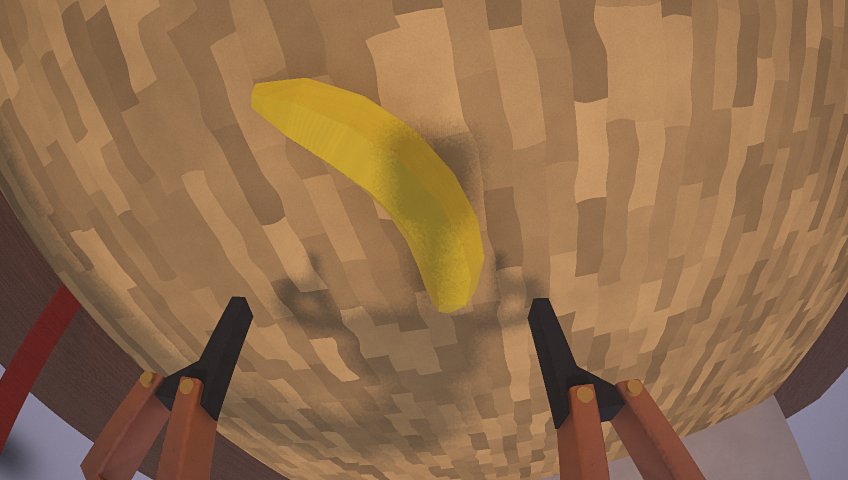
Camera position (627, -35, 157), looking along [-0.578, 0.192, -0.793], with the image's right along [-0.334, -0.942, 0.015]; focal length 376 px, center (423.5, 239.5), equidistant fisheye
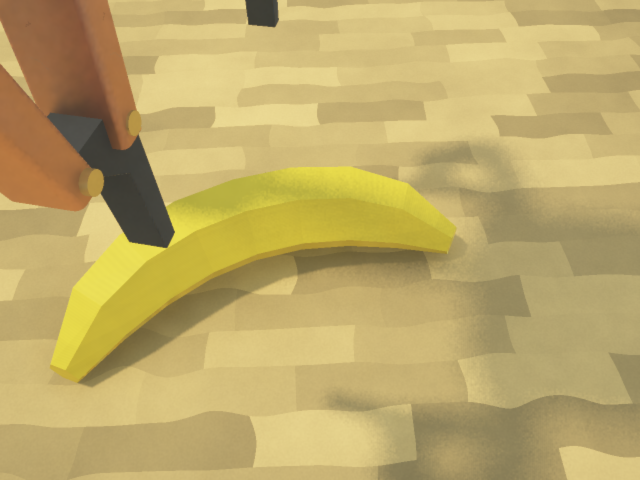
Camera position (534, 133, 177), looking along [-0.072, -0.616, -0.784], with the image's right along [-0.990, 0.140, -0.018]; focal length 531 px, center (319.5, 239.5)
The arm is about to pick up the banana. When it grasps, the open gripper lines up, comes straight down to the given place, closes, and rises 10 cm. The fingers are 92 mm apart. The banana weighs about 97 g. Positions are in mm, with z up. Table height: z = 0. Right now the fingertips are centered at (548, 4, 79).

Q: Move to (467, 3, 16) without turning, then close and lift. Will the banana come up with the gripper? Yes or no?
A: No

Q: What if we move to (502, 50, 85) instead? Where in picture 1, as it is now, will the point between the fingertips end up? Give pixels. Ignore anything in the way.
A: (329, 408)

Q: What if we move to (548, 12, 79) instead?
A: (364, 316)

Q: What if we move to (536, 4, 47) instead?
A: (402, 268)

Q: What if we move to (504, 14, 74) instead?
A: (407, 372)
